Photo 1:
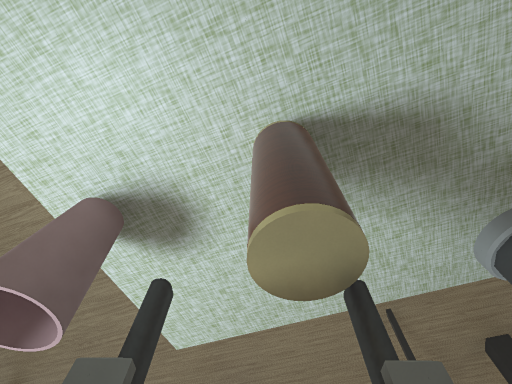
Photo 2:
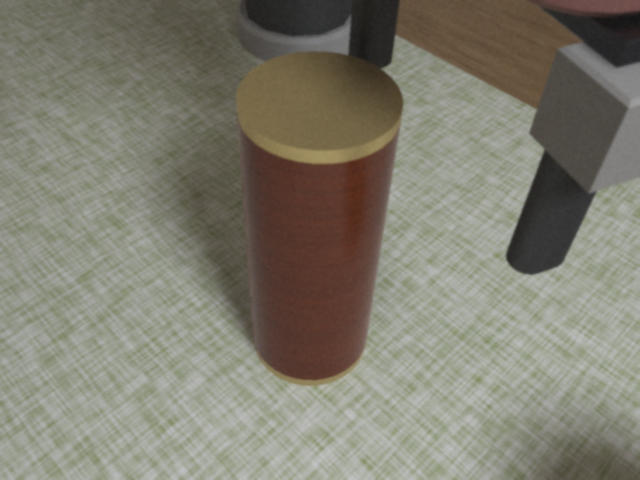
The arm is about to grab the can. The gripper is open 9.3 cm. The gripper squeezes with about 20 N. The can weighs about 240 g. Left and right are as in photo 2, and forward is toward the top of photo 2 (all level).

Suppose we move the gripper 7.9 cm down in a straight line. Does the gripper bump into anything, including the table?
Yes
